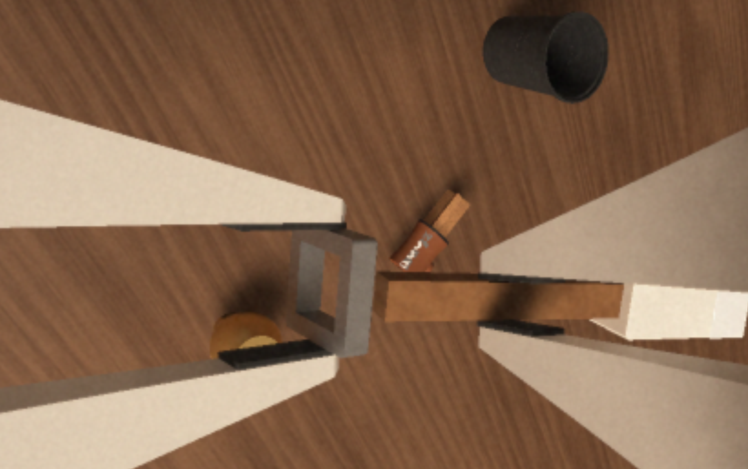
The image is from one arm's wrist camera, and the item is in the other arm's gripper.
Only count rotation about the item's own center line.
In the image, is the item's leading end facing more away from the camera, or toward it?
away
